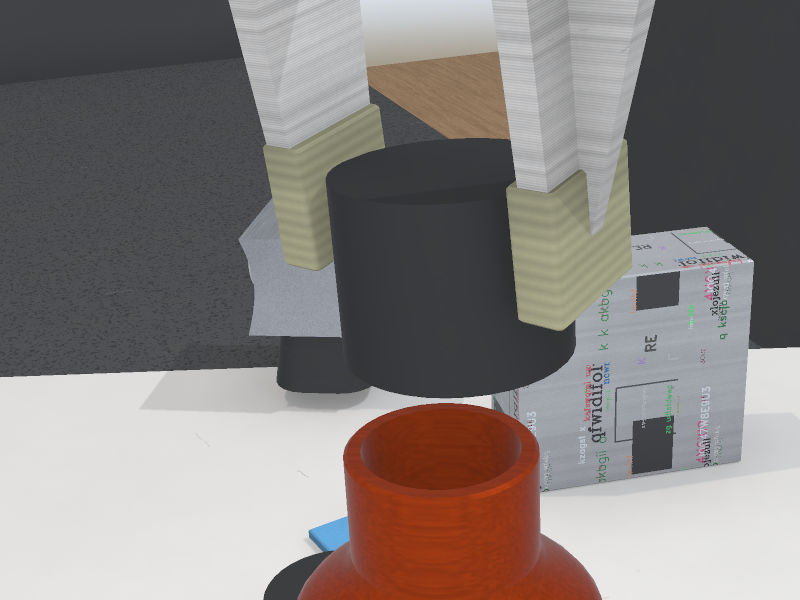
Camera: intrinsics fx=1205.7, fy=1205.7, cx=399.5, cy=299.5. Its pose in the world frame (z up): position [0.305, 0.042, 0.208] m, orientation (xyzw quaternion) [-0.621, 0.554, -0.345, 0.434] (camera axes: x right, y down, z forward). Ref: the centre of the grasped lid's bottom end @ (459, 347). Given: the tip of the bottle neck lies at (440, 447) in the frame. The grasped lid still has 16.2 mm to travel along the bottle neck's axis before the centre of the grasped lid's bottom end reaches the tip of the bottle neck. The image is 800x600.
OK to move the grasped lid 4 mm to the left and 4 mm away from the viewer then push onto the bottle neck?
Not yet. That move goes the wrong way. Move the grasped lid 4 mm to the left and 4 mm toward the viewer. Then guide it straight on.

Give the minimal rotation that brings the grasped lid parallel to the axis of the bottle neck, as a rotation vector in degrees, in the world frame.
[2, -1, 0]

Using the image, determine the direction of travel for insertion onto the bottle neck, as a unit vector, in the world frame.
[0.00, 0.00, -1.00]

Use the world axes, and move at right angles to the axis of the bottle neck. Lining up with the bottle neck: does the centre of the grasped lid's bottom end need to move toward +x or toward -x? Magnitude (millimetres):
4 mm -x

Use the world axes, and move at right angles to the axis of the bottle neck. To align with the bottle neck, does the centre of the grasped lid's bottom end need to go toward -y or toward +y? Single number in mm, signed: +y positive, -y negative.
+3

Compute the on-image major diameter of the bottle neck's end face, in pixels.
188

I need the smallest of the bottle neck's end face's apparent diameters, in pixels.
94

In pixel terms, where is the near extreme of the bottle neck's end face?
(441, 497)

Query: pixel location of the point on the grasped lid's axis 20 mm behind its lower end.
(451, 231)

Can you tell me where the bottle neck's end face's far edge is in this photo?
(439, 403)

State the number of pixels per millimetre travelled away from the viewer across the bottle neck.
3.0

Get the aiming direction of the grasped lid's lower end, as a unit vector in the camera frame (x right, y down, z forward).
[0.08, 0.93, 0.36]

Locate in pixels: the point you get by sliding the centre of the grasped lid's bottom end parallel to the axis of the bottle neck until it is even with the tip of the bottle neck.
(462, 435)
